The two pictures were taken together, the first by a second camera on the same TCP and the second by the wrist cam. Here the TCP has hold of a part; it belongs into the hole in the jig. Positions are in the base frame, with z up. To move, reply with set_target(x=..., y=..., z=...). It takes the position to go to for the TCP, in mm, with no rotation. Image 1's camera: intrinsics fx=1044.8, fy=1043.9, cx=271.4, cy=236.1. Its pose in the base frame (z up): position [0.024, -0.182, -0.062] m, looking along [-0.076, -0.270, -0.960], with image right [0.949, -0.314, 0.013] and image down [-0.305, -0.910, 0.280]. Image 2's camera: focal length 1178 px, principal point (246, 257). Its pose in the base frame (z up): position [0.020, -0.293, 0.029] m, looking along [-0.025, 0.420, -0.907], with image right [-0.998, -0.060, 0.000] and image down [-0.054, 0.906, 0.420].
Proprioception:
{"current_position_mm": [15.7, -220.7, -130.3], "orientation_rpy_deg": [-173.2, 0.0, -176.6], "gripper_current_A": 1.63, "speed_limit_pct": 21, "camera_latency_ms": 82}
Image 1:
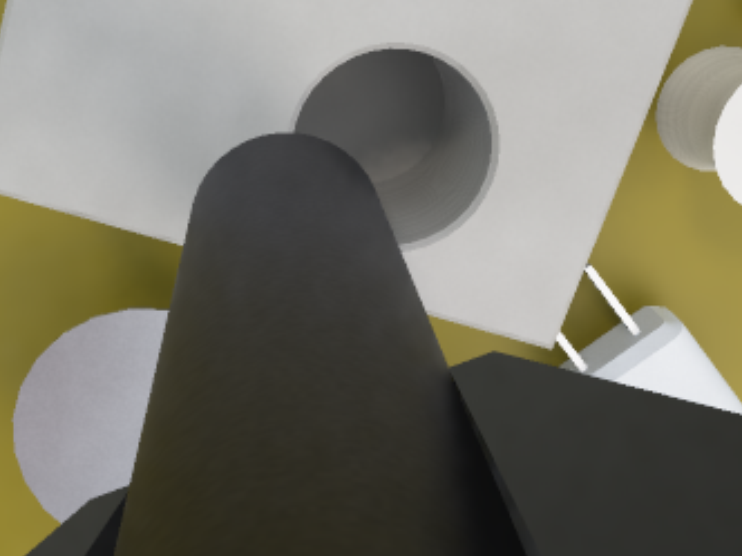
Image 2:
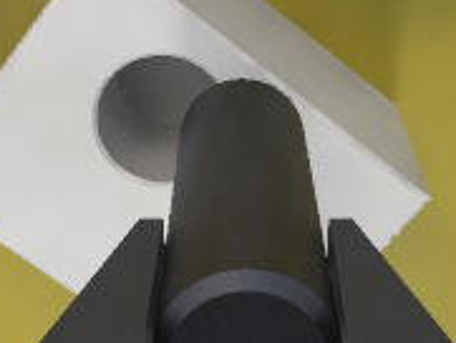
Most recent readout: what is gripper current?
1.63 A
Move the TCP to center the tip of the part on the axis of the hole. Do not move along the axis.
set_target(x=32.0, y=-218.8, z=-130.3)
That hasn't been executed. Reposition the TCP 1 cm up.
set_target(x=15.7, y=-220.7, z=-120.3)
